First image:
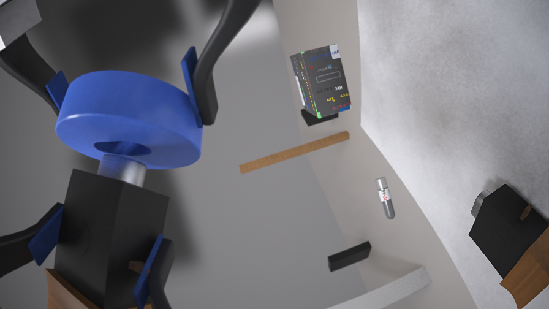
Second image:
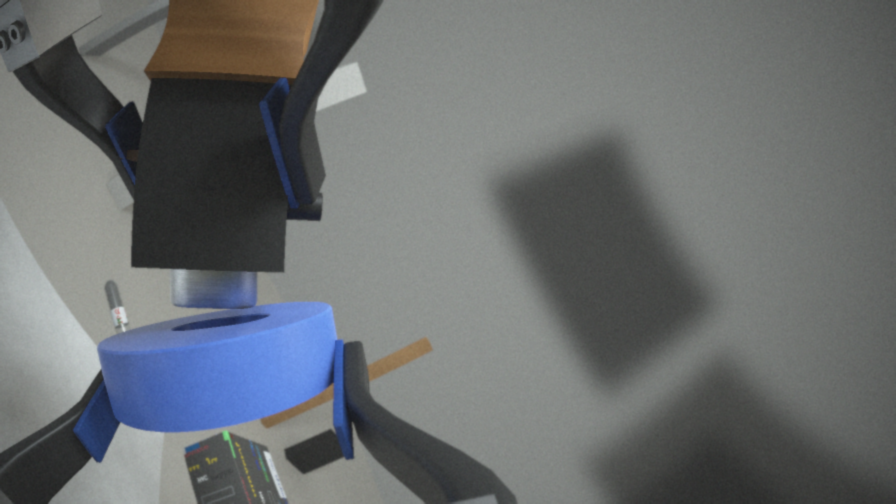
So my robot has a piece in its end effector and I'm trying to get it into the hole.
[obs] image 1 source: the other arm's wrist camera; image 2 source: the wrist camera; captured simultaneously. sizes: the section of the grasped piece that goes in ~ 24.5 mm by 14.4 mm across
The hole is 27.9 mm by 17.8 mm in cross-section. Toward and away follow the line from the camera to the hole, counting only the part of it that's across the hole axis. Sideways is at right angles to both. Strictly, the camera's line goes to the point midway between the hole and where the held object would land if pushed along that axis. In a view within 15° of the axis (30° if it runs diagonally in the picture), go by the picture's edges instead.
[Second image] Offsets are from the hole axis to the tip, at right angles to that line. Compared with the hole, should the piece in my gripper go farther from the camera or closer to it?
It should go closer to the camera.
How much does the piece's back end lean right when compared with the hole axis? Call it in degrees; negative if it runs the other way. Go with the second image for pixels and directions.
9
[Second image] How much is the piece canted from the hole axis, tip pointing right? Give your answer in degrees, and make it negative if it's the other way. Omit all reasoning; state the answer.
-9
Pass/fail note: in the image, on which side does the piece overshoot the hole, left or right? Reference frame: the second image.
Left
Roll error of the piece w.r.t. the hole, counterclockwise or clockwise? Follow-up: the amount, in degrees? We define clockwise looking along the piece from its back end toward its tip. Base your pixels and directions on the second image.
13 degrees counterclockwise
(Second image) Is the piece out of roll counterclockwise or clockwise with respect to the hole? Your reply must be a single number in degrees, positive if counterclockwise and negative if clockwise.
13
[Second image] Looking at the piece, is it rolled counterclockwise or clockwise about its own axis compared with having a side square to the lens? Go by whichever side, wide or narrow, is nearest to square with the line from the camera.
clockwise
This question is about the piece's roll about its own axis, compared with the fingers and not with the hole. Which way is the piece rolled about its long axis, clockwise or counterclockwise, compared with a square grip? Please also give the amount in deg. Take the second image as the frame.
25 degrees counterclockwise
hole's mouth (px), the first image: (121, 149)
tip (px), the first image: (124, 160)
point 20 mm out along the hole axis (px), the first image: (115, 195)
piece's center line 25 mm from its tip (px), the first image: (110, 217)
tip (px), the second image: (213, 304)
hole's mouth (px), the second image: (219, 322)
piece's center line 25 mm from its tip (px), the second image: (215, 210)
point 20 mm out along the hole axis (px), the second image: (208, 246)
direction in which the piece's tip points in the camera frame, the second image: [-0.03, 1.00, 0.00]
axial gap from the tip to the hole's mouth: 4.6 mm
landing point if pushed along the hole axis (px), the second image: (216, 321)
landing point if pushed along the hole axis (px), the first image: (126, 150)
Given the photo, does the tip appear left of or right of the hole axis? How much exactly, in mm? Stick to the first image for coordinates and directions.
2.0 mm right
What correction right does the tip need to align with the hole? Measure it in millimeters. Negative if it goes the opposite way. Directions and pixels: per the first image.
-2.0
